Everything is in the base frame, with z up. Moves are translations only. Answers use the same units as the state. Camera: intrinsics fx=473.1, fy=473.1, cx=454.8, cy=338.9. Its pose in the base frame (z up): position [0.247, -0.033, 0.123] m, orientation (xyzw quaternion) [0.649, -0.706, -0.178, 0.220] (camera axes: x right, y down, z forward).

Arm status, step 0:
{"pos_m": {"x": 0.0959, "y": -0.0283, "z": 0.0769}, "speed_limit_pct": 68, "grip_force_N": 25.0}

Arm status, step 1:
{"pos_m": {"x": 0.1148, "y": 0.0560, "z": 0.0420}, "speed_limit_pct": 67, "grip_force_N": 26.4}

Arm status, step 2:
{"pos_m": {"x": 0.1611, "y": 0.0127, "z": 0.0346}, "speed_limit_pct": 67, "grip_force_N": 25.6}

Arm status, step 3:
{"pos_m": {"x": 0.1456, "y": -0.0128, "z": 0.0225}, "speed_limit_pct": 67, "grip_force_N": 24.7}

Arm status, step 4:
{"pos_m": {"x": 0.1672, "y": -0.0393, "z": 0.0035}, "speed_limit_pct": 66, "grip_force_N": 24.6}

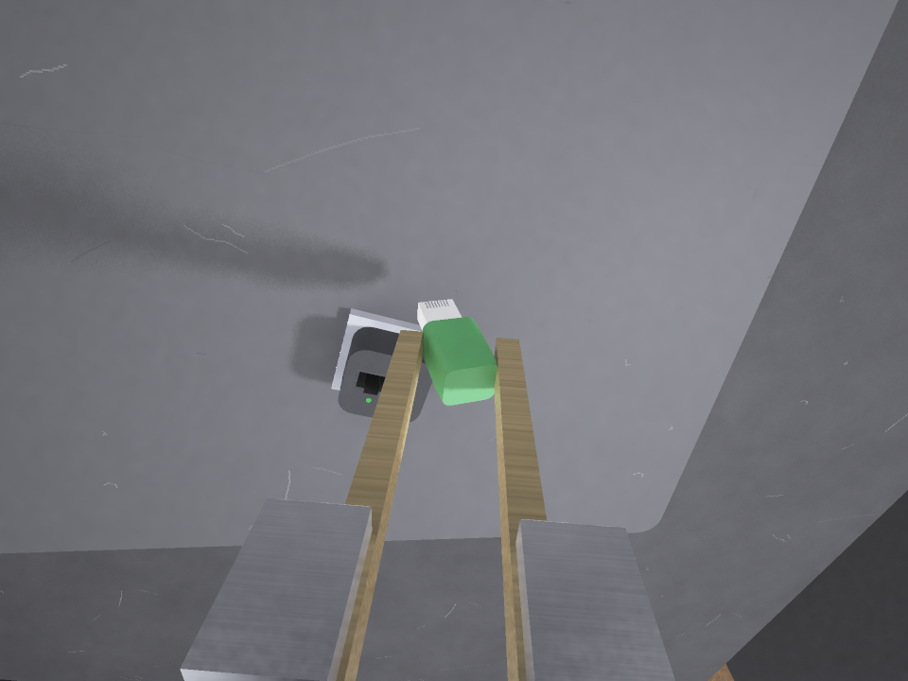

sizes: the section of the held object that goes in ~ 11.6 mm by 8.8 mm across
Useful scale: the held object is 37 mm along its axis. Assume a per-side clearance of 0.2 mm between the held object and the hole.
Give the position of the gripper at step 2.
{"x": 0.1611, "y": 0.0127, "z": 0.0346}
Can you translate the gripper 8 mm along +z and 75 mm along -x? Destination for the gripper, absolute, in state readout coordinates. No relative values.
{"x": 0.0922, "y": -0.0393, "z": 0.0115}
